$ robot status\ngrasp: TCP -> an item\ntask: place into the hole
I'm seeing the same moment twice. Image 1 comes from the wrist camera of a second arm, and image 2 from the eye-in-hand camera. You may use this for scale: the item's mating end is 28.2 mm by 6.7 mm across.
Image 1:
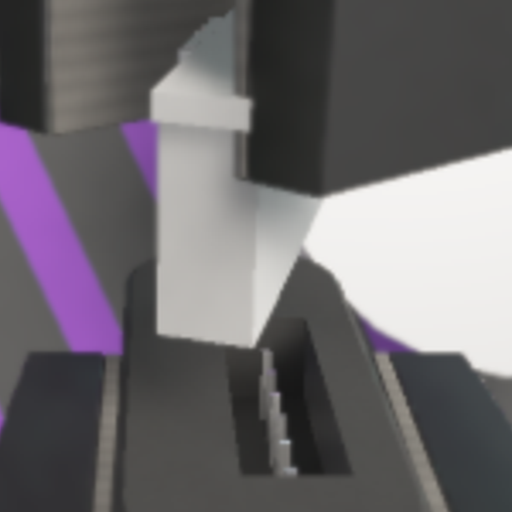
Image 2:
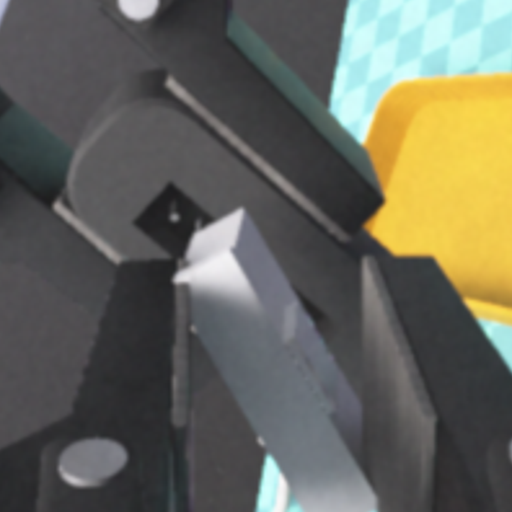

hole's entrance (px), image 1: [277, 386]
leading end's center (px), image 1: [252, 259]
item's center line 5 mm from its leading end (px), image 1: [253, 199]
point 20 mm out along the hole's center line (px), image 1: [282, 124]
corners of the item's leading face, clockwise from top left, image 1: [251, 187], [327, 196], [252, 351], [157, 337]
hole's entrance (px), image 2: [237, 276]
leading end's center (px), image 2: [281, 324]
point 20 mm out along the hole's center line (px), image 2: [241, 358]
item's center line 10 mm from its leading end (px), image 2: [277, 361]
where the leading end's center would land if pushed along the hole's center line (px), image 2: [276, 292]
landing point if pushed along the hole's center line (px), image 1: [250, 360]

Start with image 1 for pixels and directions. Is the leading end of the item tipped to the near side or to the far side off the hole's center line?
far side

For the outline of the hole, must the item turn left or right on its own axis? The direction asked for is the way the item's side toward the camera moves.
right

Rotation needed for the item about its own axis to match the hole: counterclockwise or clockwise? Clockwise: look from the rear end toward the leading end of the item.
counterclockwise

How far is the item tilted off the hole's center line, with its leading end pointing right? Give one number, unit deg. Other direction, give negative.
-1

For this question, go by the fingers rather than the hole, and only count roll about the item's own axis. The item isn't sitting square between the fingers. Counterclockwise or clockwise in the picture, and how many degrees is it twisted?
Counterclockwise, 30°

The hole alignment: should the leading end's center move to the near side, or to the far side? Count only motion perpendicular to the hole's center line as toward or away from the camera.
near side

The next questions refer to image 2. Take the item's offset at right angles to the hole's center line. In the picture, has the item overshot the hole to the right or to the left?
It has overshot to the right.

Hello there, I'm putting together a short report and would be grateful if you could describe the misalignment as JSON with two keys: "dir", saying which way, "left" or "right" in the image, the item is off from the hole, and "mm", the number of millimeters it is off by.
{"dir": "right", "mm": 4.6}

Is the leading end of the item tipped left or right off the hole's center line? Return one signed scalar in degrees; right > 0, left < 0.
5

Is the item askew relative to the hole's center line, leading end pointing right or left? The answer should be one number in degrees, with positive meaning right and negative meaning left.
5

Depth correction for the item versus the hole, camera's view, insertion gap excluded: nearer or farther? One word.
nearer

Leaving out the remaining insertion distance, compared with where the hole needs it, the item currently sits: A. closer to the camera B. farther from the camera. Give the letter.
B
